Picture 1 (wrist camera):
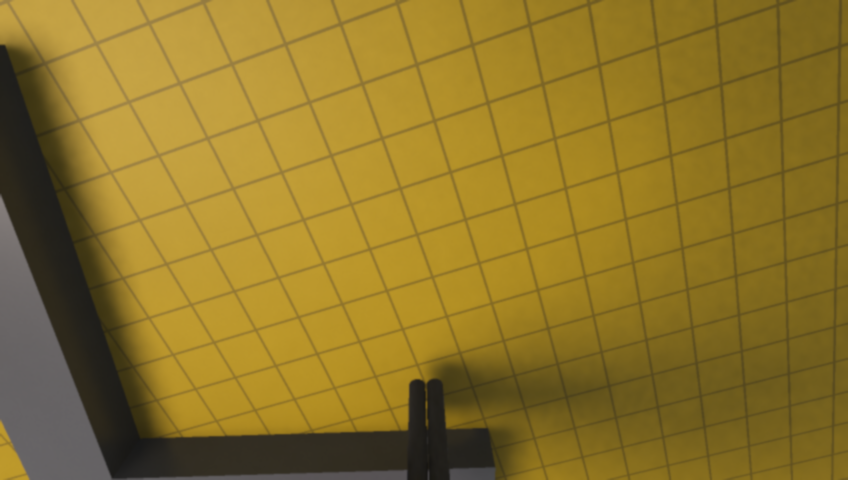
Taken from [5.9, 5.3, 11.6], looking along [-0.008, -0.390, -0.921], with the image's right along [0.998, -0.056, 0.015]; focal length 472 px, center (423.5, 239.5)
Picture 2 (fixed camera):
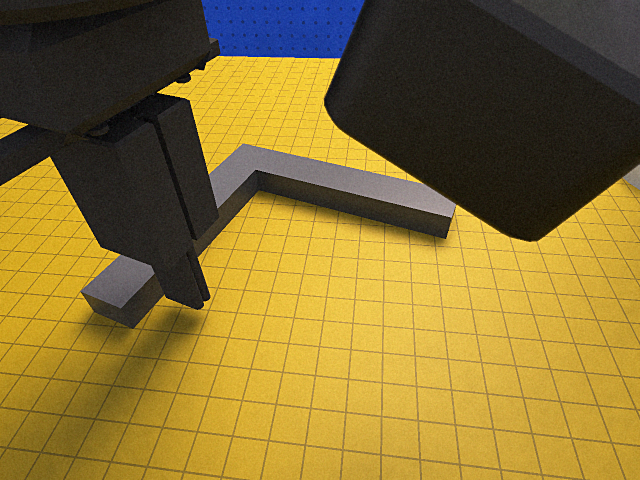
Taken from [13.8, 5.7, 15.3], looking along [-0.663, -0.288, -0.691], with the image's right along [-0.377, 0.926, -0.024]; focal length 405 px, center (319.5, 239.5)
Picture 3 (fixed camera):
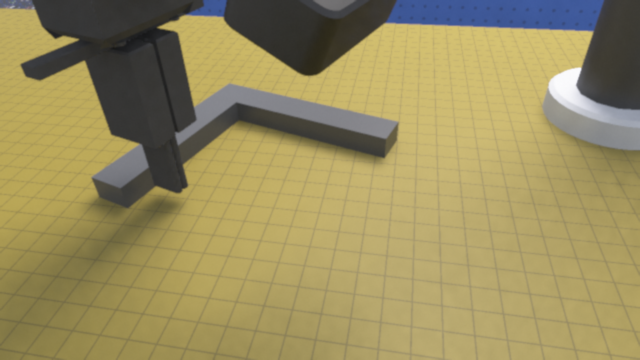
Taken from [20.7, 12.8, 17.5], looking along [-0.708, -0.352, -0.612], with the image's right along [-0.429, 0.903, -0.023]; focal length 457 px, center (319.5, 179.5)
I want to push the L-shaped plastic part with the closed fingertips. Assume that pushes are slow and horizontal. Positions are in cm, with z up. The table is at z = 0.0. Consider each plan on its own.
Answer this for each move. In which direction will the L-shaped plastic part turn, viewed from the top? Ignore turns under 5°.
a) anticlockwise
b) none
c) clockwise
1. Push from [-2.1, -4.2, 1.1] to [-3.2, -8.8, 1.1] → b
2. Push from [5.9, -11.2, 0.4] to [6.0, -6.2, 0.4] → a
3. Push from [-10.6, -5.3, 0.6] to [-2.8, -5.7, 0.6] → a
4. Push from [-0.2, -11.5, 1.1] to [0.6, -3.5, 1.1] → a
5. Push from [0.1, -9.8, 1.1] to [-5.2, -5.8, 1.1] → c
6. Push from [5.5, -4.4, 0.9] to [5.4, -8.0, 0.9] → c
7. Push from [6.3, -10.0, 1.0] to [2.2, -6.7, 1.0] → a
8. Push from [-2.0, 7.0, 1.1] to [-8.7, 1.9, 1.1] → a
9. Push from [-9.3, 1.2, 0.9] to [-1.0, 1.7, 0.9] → c
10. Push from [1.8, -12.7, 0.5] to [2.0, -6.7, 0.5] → a
